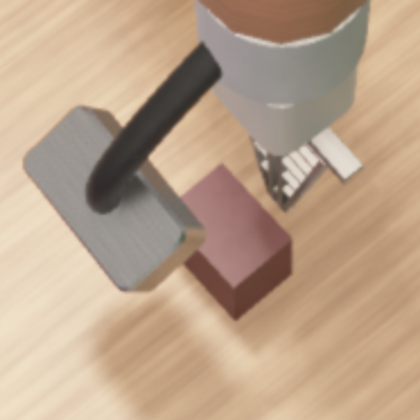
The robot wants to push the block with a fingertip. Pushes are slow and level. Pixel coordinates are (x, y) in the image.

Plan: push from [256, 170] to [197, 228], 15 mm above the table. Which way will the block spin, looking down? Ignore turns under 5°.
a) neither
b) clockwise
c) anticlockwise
c
